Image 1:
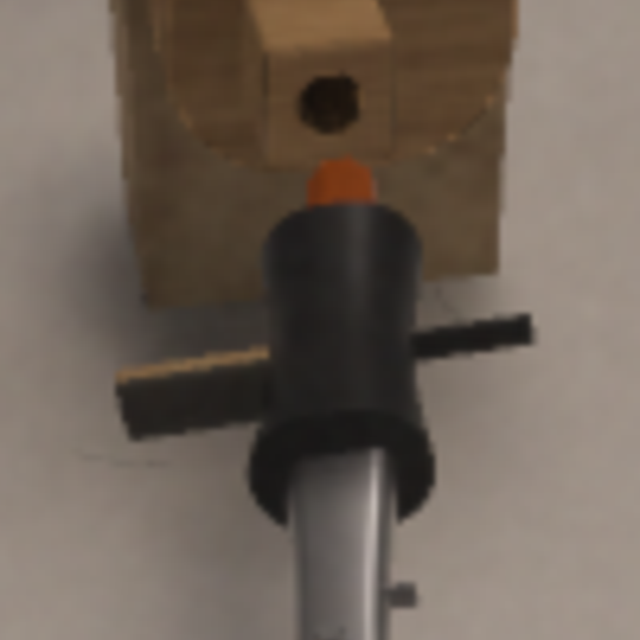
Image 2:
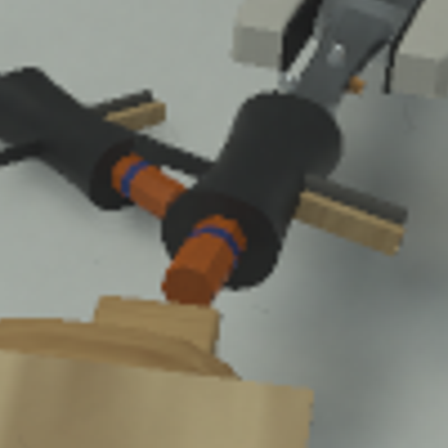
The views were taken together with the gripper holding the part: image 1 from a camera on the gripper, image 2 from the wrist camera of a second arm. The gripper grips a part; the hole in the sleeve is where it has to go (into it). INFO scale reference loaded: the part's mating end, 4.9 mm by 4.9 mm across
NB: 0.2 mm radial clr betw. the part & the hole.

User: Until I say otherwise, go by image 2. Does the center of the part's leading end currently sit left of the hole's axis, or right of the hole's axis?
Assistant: Right

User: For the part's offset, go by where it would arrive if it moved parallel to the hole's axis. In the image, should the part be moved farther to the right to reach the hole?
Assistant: No

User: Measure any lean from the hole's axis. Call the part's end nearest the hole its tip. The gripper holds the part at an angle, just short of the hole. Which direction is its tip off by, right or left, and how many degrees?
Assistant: Left, 10.6 degrees
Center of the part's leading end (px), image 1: (341, 185)
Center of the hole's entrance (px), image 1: (331, 106)
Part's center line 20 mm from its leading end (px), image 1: (341, 337)
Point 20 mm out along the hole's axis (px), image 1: (381, 236)
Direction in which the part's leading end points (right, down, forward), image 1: [0.00, -0.60, 0.80]
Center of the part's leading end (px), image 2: (187, 290)
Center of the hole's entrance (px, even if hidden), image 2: (155, 352)
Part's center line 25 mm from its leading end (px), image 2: (261, 177)
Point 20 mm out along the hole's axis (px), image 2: (181, 246)
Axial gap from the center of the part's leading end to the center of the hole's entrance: 12 mm
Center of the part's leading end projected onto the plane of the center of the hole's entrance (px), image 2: (171, 356)
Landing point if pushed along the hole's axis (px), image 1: (313, 110)
